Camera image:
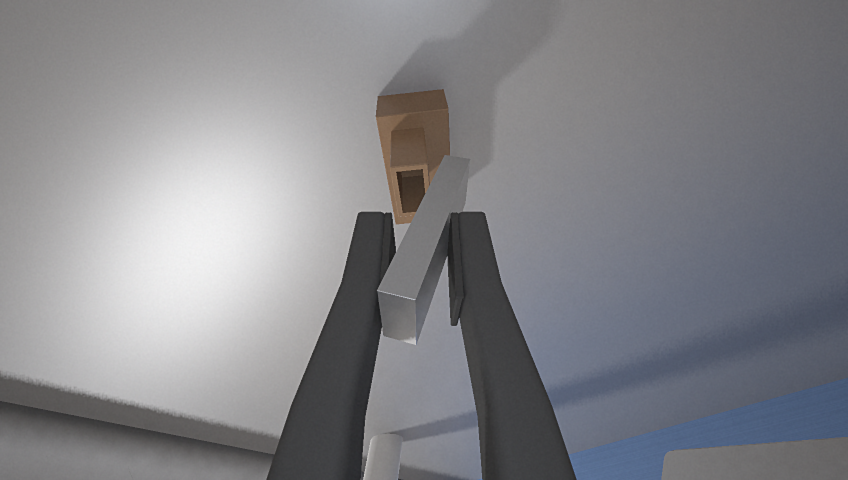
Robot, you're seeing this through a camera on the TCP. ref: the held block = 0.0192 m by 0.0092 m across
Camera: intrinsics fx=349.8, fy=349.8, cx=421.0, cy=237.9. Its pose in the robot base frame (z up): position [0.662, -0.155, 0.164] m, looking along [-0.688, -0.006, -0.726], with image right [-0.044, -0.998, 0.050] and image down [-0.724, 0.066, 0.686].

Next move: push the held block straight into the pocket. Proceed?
Not yet. Tilt the held block's tail end 19° to the right and 3° away from the viewer, pivoting on its leading end. Roll it 5° anticlockwise, as seen from its tail end. Shift the held block 17.0 mm to the left and 6.0 mm away from the viewer. Then slide it straight in.
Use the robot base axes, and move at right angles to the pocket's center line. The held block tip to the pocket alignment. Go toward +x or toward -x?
-x
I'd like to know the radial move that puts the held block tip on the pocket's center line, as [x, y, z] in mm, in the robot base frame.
[-7.5, 16.4, 0.0]
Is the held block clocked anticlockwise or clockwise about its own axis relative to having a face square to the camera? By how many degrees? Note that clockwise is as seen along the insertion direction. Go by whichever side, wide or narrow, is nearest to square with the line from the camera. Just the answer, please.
anticlockwise, 15°
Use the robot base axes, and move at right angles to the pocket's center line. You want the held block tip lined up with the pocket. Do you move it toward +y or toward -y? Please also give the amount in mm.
+y, 16.4 mm
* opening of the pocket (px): (412, 192)
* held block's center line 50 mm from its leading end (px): (414, 278)
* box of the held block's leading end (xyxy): [442, 154, 470, 202]
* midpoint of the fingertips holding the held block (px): (421, 231)
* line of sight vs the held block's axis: 35°
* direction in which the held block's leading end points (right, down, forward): [0.29, -0.65, 0.70]
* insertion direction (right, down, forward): [-0.05, -0.69, 0.73]
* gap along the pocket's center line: 4.3 mm
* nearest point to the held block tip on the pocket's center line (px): (412, 198)
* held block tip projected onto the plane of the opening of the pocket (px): (454, 173)
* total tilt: 20°
